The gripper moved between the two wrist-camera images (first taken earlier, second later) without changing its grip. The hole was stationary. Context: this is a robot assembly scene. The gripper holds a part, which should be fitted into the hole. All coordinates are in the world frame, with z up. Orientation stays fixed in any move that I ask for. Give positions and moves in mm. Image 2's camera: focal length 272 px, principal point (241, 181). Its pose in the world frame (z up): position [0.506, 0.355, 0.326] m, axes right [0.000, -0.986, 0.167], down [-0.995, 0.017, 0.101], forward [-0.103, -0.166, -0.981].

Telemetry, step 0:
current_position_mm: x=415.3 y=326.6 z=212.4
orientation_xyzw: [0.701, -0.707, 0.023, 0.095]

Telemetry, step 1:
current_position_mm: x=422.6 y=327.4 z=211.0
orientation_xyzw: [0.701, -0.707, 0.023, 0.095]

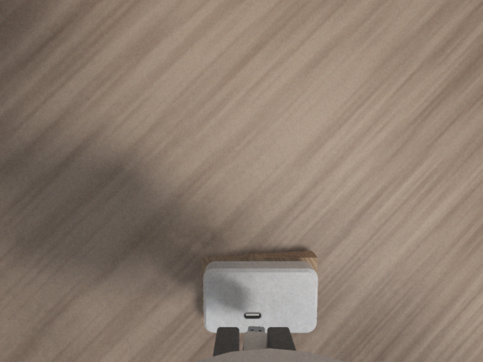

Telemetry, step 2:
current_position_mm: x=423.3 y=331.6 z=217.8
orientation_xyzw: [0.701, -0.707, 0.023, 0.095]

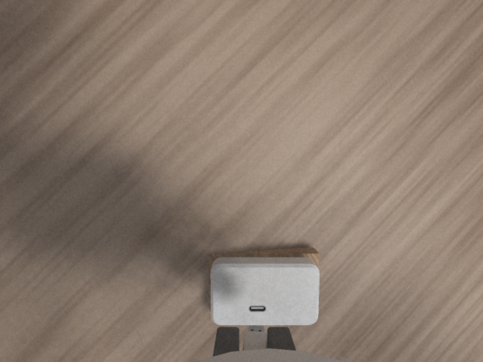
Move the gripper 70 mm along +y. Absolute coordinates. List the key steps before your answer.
Now at x=423.3 y=331.6 z=217.8
Move by x=0.0 y=70.0 z=0.0
x: 423.3 + 0.0 = 423.3
y: 331.6 + 70.0 = 401.6
z: 217.8 + 0.0 = 217.8
Answer: x=423.3 y=401.6 z=217.8
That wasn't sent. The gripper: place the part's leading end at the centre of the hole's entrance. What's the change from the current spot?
x=-0.1 y=-4.3 z=-16.4
